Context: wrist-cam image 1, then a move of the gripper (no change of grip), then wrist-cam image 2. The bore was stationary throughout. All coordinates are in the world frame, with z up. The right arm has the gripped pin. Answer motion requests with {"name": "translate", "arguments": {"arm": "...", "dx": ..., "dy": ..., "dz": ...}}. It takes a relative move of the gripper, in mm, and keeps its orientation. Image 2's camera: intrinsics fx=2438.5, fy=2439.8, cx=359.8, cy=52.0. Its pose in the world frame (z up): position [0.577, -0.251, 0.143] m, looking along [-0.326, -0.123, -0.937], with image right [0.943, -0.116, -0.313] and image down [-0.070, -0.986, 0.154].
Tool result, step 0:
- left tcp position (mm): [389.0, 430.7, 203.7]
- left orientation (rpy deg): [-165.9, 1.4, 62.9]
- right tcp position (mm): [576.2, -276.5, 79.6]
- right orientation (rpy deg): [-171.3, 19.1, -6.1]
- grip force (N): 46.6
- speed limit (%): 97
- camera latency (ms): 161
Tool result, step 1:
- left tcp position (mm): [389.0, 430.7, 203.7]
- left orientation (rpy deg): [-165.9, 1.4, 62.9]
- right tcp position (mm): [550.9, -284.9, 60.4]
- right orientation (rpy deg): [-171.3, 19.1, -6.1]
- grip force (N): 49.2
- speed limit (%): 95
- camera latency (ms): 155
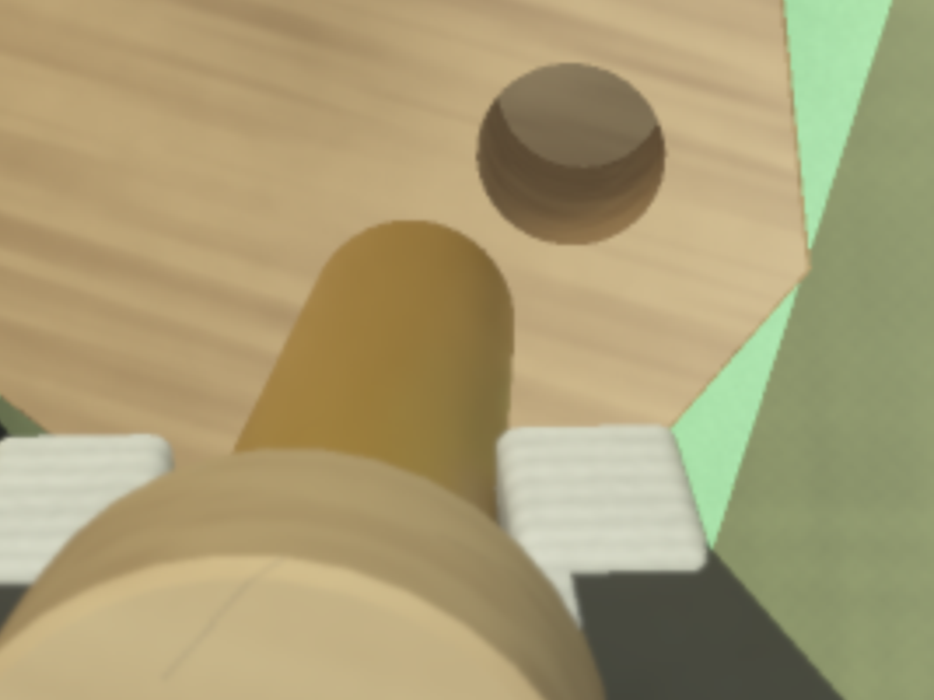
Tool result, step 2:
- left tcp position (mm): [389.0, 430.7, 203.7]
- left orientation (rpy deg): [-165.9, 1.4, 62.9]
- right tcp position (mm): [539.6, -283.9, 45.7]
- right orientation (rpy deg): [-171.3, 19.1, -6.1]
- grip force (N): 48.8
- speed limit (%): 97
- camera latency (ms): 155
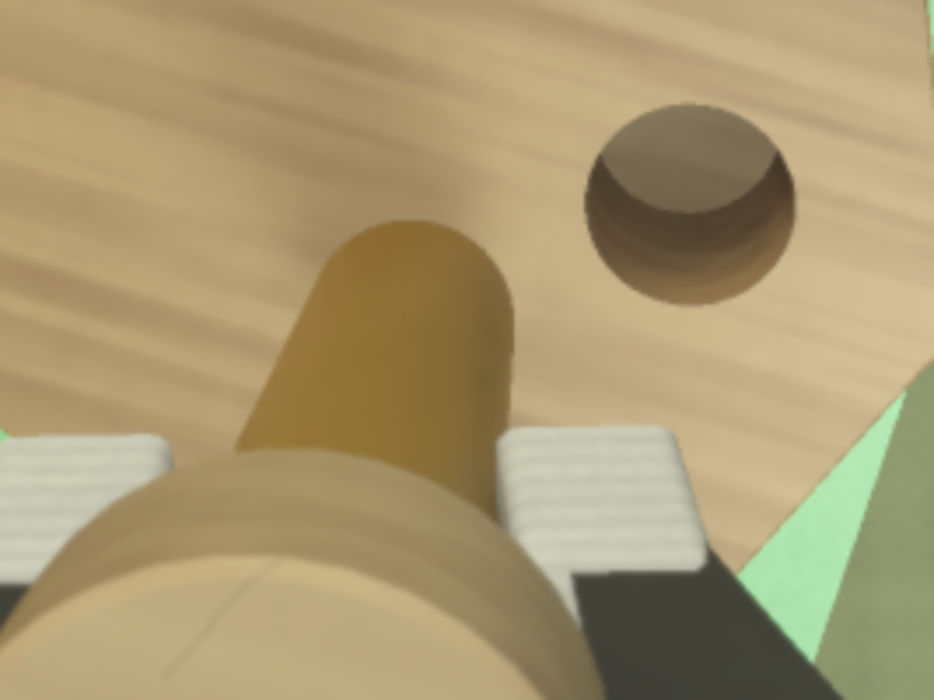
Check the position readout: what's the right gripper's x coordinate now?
539.6 mm

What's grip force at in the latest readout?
48.8 N
